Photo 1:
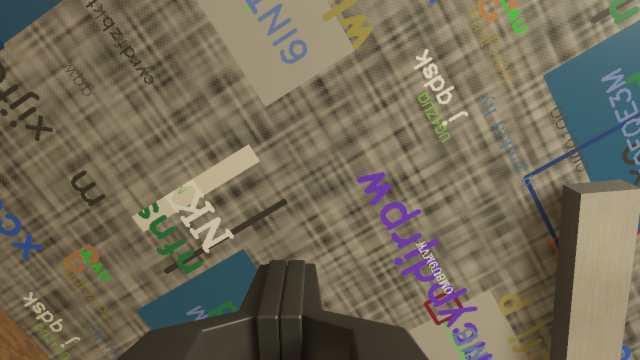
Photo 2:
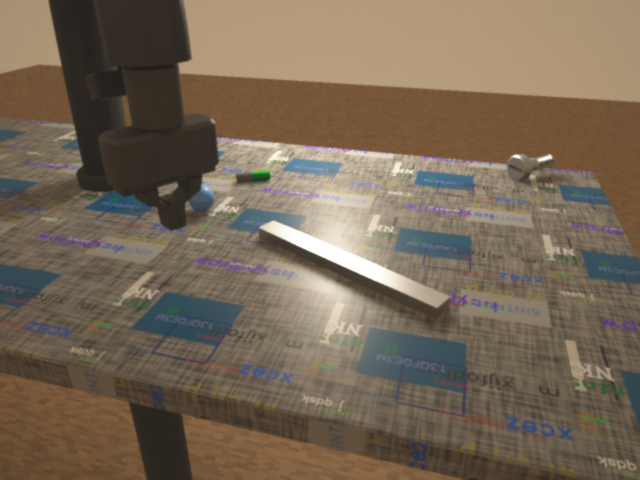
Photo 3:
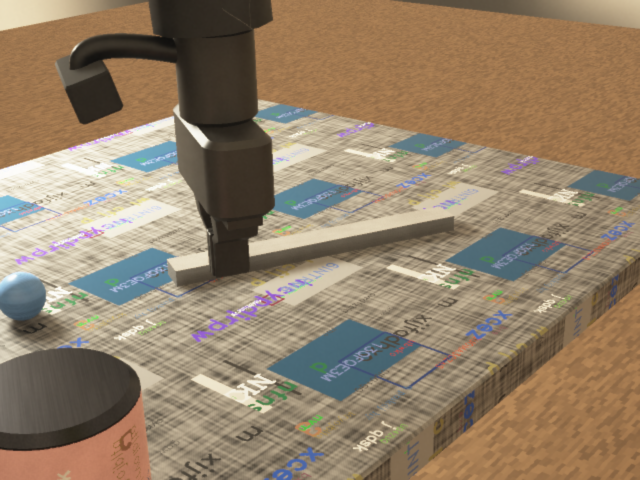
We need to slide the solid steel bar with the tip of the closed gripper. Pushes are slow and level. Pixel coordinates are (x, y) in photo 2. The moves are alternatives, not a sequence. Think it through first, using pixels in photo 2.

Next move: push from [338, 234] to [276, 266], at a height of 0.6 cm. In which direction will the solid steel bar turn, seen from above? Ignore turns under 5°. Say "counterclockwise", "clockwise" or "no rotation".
Center of mass: [343, 263]
Looking along the push, its line passes 4.8 cm right of the center of mass.
Pushing on the right turns it counterclockwise.
Answer: counterclockwise

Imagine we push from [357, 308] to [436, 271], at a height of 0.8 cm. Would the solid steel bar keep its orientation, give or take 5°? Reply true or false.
Center of mass: [343, 263]
Looking along the push, its line passes 7.2 cm right of the center of mass.
Pushing on the right turns it counterclockwise.
Answer: false

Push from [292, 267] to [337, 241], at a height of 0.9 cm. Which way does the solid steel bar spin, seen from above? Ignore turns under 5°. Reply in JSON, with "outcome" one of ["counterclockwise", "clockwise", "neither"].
Center of mass: [343, 263]
Looking along the push, its line passes 3.3 cm left of the center of mass.
Pushing on the left turns it clockwise.
Answer: {"outcome": "clockwise"}

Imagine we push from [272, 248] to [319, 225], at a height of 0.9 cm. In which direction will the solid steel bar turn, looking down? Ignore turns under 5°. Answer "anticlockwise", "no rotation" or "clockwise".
Center of mass: [343, 263]
Looking along the push, its line passes 7.7 cm left of the center of mass.
Pushing on the left turns it clockwise.
Answer: clockwise

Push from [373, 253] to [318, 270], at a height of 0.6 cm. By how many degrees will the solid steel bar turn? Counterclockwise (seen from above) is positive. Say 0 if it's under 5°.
Center of mass: [343, 263]
Looking along the push, its line passes 0.2 cm right of the center of mass.
That leaves almost no lever to turn it.
Answer: 0
